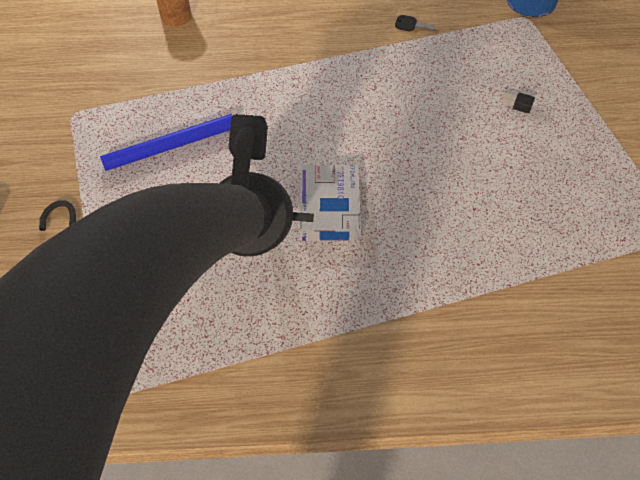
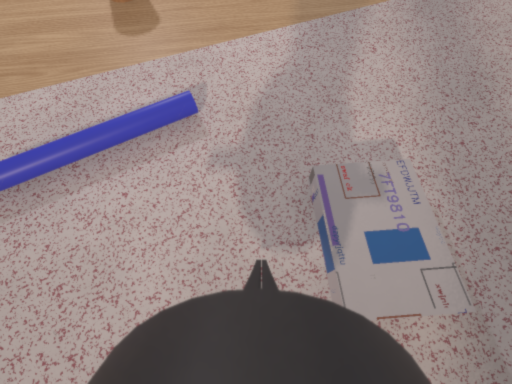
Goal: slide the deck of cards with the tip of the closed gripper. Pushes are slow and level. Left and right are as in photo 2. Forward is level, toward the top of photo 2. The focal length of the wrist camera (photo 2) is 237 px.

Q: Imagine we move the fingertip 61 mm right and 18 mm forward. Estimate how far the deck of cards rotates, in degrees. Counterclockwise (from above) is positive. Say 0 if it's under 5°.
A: 0
